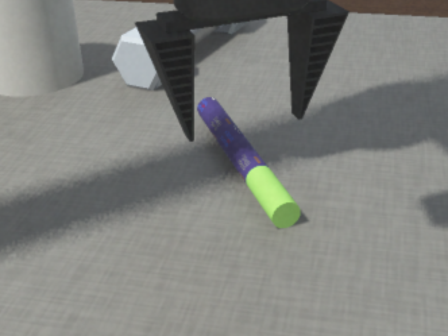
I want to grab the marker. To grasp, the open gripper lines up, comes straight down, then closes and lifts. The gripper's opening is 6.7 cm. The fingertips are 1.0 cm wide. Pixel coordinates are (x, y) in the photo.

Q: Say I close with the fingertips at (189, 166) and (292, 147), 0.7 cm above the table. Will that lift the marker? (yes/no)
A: yes
